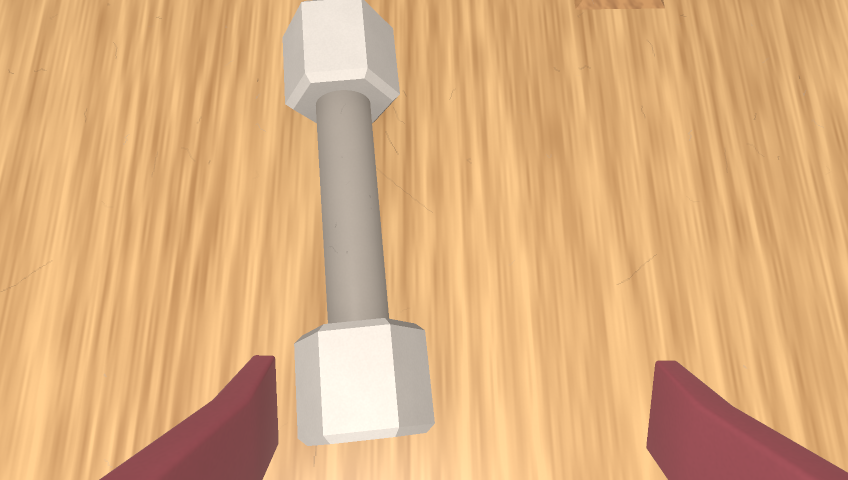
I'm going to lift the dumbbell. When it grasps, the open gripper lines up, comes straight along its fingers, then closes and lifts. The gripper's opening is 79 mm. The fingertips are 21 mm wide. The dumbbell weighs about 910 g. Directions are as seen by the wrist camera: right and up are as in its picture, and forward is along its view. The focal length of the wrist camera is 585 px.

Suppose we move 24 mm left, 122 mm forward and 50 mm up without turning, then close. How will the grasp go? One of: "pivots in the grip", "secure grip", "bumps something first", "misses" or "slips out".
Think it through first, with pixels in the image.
Open fingertips: (293, 202) and (481, 205)
Their height above the table: 21 mm
Way in: clear.
The fingers overlap it by 20 mm from their tips.
Width at the pads: 24 mm
Once gripped, the pads press on it head-on.
Weight: about 910 g
Center of mass: (350, 210)
The pads can hold that.
Answer: secure grip
